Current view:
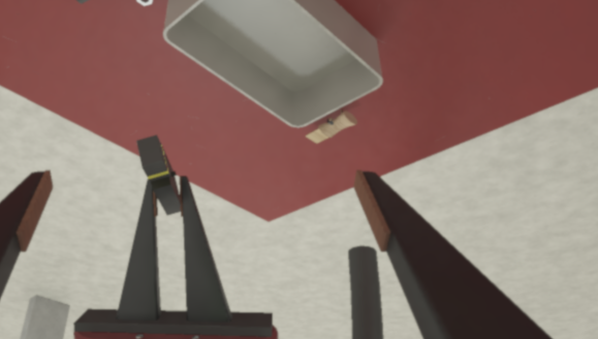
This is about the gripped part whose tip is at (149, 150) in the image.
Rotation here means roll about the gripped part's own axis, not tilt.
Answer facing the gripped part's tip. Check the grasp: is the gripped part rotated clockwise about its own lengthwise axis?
No

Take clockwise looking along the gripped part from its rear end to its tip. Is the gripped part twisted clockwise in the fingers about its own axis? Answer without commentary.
Yes
